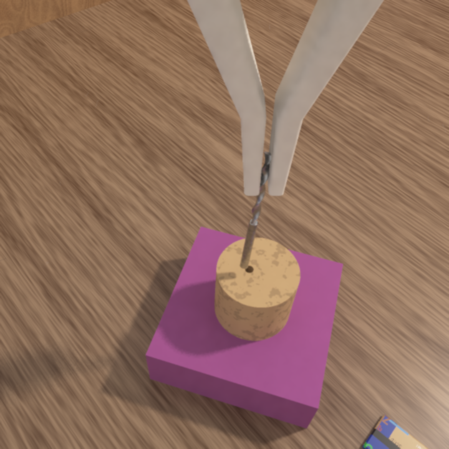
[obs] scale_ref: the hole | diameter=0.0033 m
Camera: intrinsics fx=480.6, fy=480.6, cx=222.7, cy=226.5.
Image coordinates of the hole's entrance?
(249, 269)

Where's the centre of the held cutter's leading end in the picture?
(243, 266)

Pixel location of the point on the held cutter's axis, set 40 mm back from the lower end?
(263, 178)

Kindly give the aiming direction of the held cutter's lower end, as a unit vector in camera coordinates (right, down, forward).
[-0.12, 0.72, 0.69]

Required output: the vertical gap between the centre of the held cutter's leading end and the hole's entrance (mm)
4.6 mm

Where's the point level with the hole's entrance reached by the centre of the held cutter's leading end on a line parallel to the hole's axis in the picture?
(242, 273)

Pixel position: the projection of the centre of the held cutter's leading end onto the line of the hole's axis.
(250, 262)

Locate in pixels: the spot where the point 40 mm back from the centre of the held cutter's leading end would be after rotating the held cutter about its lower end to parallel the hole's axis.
(254, 189)

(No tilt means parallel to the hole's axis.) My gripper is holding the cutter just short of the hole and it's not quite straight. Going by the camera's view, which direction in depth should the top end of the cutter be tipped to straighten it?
Toward the camera

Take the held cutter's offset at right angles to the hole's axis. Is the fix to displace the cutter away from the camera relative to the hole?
Yes

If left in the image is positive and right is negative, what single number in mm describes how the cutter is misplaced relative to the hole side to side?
+2.1 mm

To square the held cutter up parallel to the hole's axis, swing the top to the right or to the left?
left

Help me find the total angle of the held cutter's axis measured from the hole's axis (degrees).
8°
